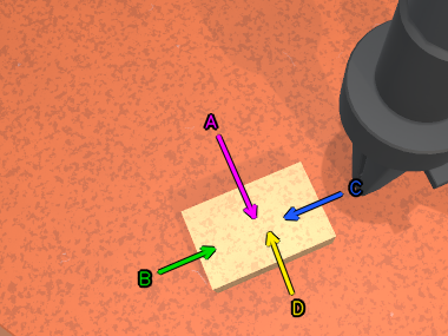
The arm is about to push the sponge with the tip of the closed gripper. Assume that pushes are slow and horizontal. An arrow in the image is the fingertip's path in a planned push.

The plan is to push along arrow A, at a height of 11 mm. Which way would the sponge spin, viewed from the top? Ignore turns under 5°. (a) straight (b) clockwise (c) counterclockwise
a
